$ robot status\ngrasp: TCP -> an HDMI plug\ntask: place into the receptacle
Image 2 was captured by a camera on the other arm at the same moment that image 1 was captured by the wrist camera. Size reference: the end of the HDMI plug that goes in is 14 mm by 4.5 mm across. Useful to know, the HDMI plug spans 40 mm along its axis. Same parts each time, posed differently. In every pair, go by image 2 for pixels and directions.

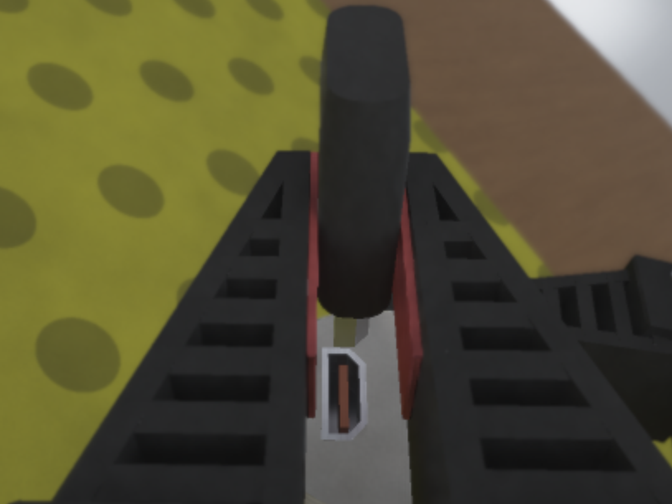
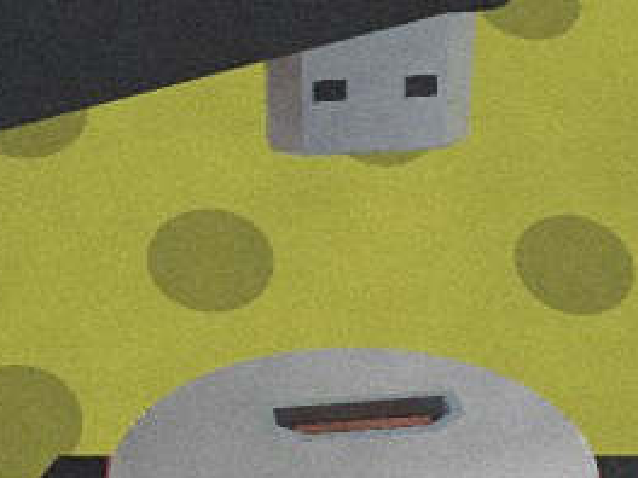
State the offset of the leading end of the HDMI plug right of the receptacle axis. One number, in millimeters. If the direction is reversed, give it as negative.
0.0

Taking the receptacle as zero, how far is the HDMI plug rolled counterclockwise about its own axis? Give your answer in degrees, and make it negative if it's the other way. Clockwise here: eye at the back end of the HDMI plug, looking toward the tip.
0

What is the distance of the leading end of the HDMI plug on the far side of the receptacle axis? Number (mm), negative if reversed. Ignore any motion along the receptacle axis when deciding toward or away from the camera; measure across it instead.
0.0

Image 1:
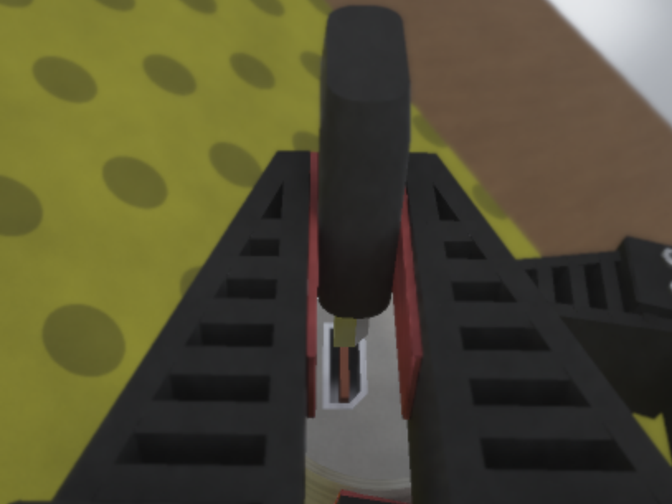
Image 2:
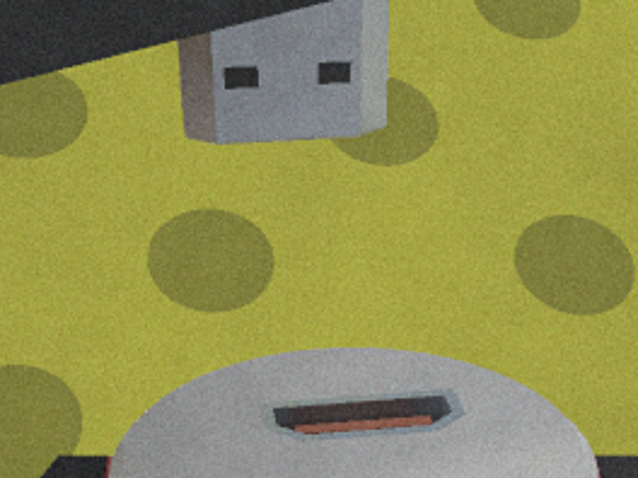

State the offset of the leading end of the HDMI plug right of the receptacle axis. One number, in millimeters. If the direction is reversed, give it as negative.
-5.8

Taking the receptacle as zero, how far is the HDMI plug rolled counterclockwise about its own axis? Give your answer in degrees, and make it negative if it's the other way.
0

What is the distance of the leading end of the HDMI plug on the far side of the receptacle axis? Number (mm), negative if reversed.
-0.6
